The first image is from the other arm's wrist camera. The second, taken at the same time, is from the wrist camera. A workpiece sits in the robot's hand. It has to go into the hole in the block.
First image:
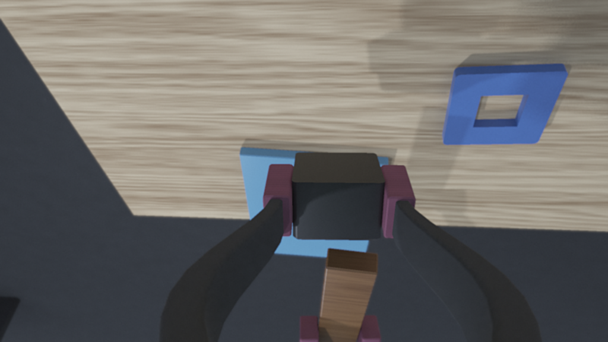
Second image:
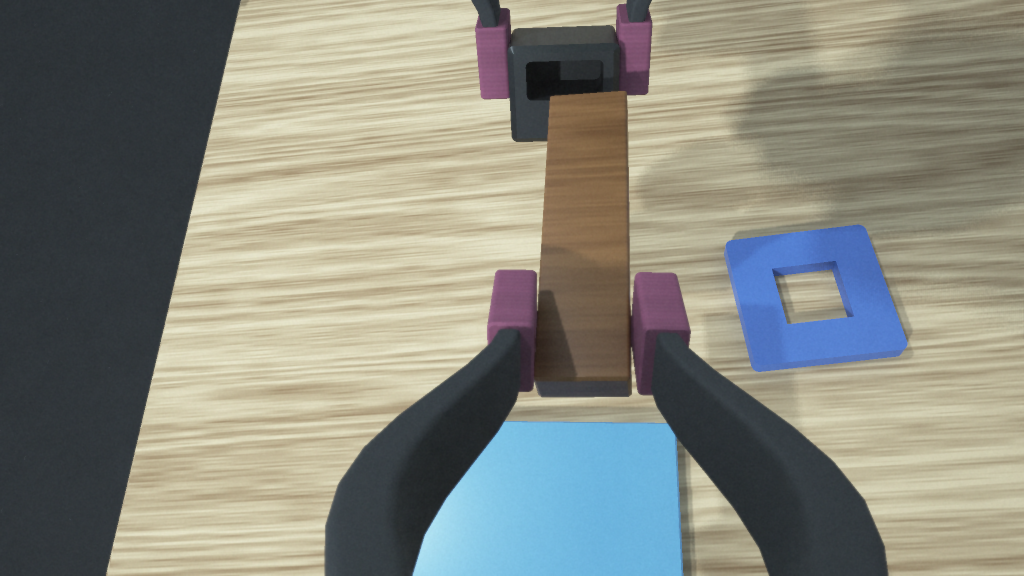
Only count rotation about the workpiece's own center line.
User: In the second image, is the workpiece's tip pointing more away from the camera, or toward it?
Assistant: Away

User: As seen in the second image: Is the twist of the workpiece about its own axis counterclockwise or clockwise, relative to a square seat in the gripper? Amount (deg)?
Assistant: 7° counterclockwise
